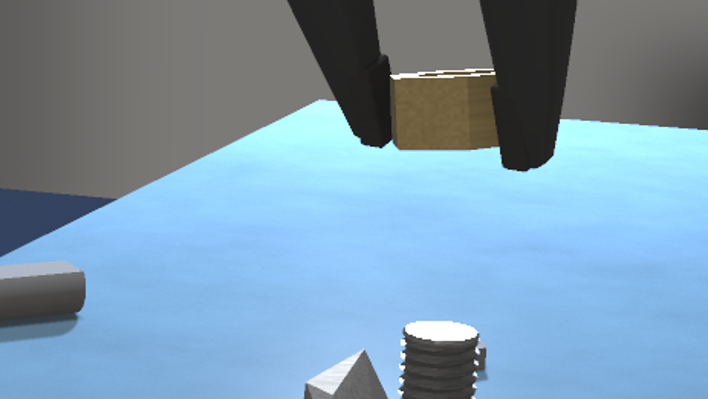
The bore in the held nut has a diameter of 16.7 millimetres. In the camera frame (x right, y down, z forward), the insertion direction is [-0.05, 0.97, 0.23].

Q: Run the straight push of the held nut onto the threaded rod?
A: Not yet. Swing the held nut's rear end 6° to the right and 3° toward the viewer, pivoting on its leading end. Shift the held nut 2 mm to the left and 1 mm toward the viewer. Then slide it straight on.
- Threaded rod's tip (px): (441, 330)
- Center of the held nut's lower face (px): (460, 143)
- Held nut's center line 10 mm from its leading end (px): (458, 92)
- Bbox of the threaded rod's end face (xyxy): [404, 320, 477, 340]
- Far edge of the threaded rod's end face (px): (441, 321)
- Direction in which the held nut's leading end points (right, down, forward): [0.05, 0.99, 0.16]
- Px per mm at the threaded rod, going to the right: 5.0
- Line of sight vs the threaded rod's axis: 74°
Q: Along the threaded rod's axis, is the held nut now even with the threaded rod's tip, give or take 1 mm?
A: No
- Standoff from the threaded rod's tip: 38 mm
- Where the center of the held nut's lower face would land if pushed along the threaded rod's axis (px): (448, 330)
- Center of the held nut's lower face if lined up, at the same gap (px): (453, 143)
